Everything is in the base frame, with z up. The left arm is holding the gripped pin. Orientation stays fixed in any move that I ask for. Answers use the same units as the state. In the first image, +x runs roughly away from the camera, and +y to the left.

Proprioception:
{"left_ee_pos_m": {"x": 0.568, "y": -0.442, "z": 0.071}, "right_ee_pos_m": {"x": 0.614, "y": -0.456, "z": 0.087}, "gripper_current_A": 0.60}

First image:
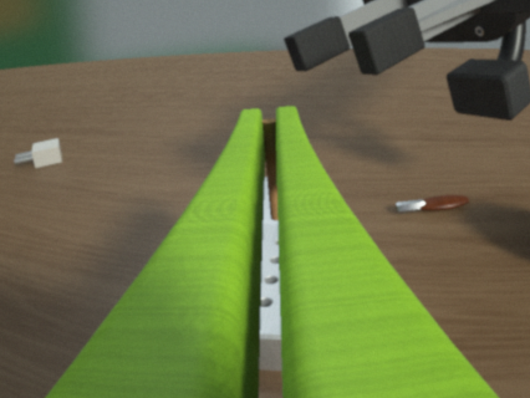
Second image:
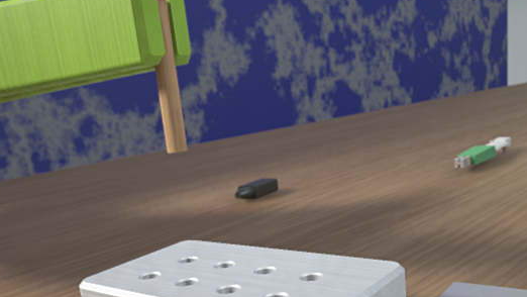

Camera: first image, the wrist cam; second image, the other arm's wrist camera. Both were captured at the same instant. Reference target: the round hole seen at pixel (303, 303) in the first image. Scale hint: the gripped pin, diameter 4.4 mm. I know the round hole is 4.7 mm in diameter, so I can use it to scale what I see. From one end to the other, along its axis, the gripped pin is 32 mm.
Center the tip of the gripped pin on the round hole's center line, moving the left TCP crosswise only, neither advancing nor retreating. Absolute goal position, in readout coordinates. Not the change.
{"x": 0.560, "y": -0.449, "z": 0.071}

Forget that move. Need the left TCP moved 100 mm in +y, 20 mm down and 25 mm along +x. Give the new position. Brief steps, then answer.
Now at {"x": 0.568, "y": -0.442, "z": 0.071}
Move by {"x": 0.025, "y": 0.100, "z": -0.020}
x: 0.568 + 0.025 = 0.593
y: -0.442 + 0.100 = -0.342
z: 0.071 - 0.020 = 0.051
So: {"x": 0.593, "y": -0.342, "z": 0.051}
